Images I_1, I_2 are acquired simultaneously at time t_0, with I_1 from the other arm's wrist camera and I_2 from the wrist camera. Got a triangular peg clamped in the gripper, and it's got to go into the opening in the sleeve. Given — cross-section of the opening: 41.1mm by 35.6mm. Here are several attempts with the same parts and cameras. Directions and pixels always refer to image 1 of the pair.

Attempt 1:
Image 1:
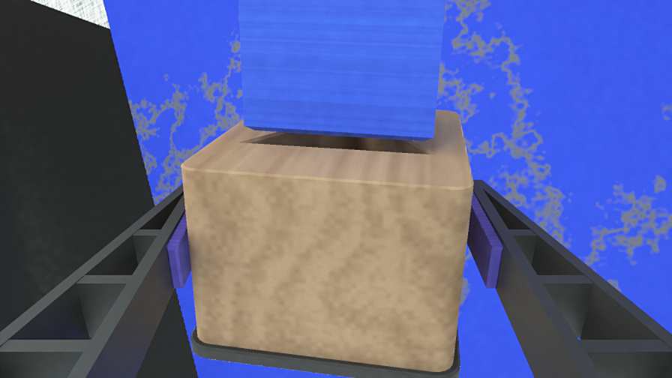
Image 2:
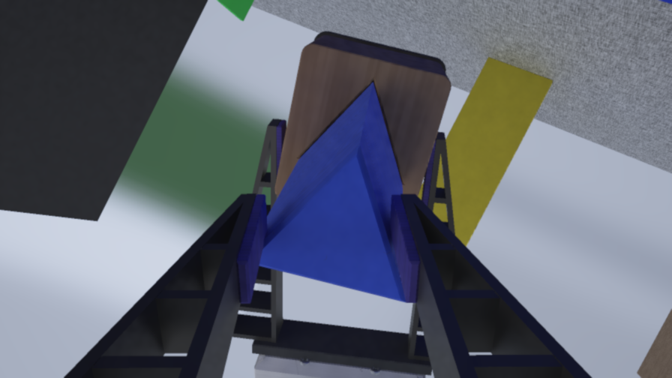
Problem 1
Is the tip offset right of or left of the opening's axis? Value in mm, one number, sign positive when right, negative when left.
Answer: 0.0
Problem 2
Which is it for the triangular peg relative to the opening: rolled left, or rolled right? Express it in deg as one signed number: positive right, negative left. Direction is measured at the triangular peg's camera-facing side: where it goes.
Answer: 0.0
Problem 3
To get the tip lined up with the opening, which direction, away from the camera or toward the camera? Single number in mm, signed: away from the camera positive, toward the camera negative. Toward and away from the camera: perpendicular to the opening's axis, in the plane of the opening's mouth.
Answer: -0.1
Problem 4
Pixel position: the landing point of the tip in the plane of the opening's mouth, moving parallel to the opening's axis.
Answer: [344, 133]
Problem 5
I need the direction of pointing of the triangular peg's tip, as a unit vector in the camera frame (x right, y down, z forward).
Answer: [-0.02, 0.93, 0.36]

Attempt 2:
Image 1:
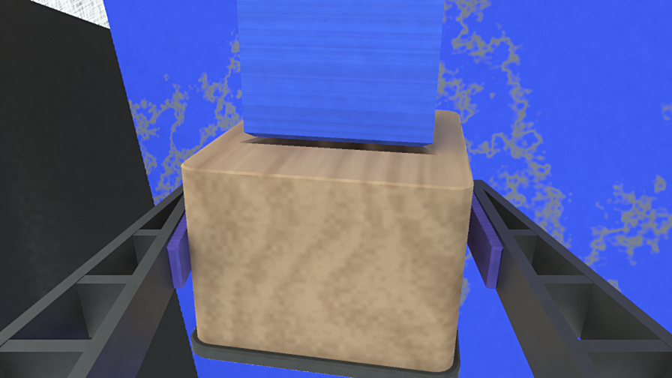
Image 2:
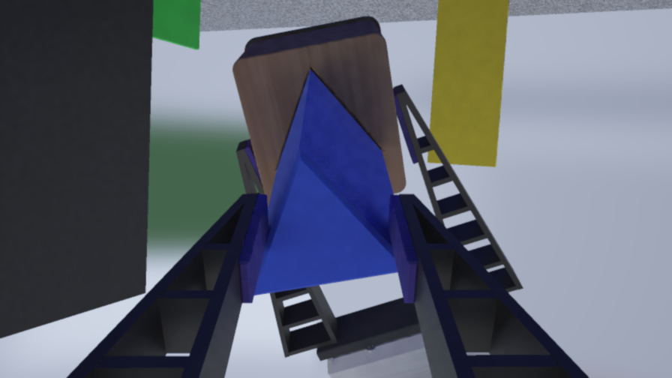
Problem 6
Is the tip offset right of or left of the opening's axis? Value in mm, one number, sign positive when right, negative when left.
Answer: -0.1
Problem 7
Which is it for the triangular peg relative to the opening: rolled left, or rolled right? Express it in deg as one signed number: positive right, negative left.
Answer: 0.0
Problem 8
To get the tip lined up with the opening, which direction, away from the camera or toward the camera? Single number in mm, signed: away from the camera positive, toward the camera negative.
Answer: 0.0
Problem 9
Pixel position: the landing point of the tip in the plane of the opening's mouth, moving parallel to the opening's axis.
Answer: [343, 133]
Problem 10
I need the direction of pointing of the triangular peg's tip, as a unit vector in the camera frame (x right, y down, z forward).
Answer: [-0.01, 0.93, 0.37]

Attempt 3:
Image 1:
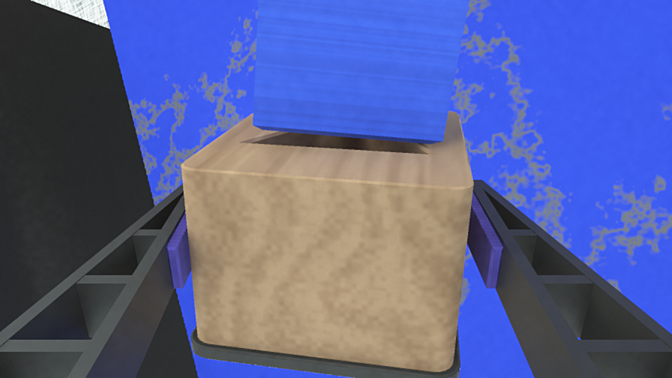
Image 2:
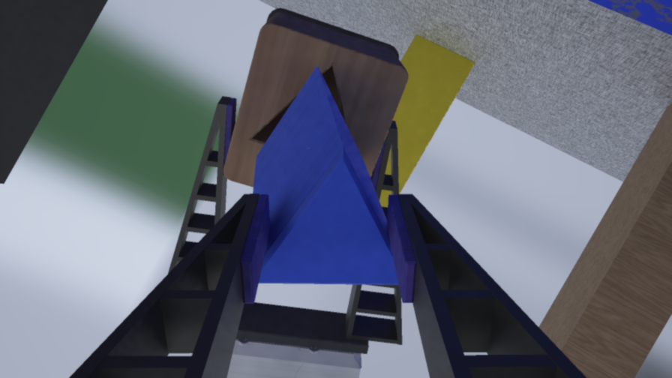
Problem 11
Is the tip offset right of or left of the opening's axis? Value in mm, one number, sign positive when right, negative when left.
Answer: 0.0
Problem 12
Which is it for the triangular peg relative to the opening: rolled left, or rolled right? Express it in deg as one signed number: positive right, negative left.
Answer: 13.3
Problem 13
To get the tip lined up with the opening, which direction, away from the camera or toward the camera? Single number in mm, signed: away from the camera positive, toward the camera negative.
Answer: -0.1
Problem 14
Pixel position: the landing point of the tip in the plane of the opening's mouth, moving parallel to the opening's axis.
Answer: [344, 133]
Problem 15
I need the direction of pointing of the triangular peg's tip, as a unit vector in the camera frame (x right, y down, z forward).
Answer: [-0.10, 0.92, 0.37]

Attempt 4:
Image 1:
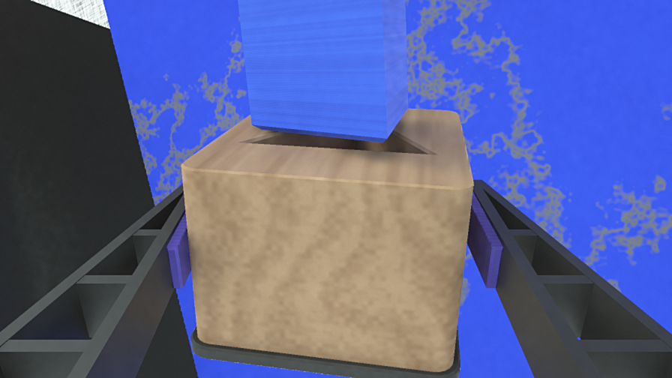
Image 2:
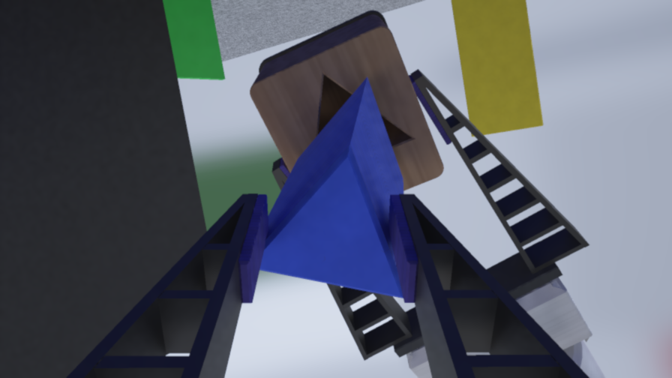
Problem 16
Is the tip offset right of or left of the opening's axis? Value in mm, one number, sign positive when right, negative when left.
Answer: 0.9
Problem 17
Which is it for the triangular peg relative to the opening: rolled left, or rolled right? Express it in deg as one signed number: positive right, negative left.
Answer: -33.2
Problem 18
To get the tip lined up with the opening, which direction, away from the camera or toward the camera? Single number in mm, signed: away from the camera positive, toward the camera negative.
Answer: 2.6
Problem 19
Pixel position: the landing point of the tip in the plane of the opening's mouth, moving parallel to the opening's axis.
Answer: [347, 136]
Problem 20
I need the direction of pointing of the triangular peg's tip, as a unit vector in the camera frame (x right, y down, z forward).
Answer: [0.07, 0.96, 0.27]

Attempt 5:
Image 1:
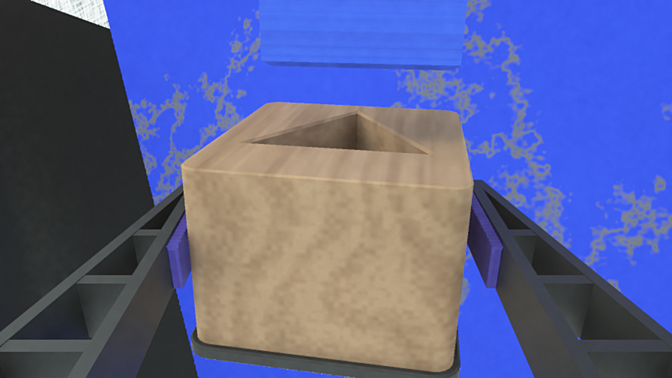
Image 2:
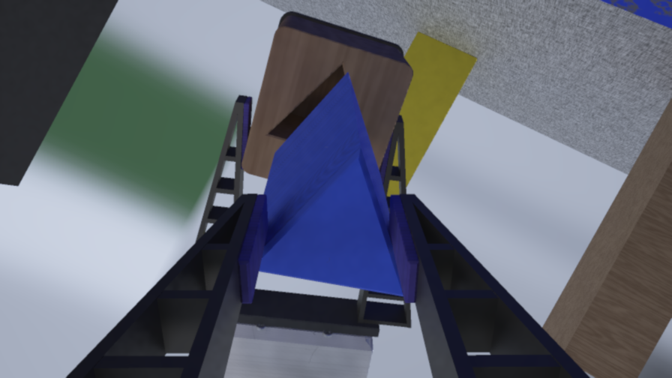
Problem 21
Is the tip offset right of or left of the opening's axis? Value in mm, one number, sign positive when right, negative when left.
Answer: 3.6
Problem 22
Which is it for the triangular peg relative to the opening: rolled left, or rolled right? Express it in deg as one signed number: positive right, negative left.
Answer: 5.0
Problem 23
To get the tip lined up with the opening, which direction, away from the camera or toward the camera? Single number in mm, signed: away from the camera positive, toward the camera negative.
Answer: -1.1
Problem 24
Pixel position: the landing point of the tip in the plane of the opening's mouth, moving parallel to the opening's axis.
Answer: [359, 132]
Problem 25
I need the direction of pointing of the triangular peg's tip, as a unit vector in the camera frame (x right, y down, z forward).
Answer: [-0.01, 0.93, 0.36]

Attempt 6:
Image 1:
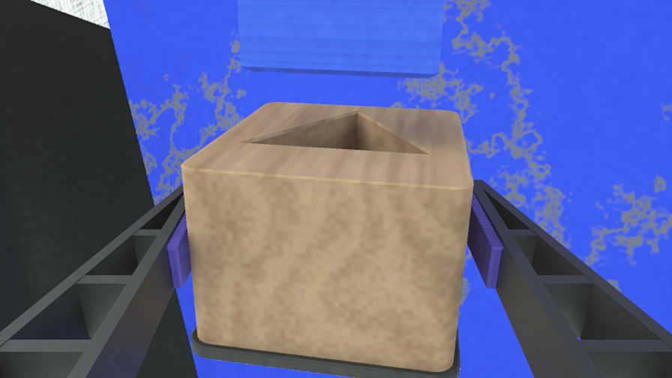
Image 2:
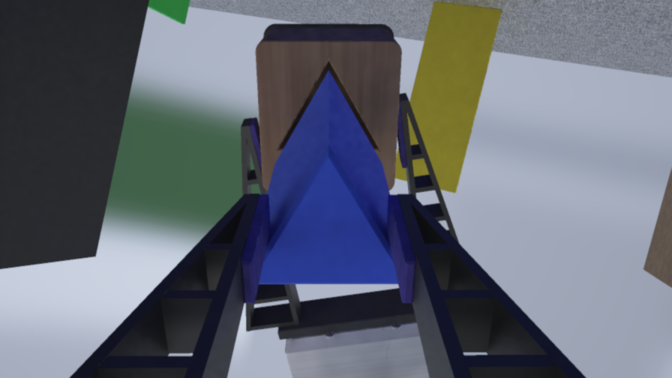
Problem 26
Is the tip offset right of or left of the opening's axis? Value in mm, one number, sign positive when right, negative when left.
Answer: 0.0
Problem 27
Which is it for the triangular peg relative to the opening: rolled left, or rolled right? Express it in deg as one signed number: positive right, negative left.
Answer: 0.0
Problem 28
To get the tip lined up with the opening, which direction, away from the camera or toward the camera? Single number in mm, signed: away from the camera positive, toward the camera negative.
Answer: 0.0
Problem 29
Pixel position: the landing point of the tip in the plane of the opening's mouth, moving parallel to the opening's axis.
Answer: [344, 133]
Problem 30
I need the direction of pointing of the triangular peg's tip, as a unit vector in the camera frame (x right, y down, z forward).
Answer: [-0.01, 0.93, 0.36]
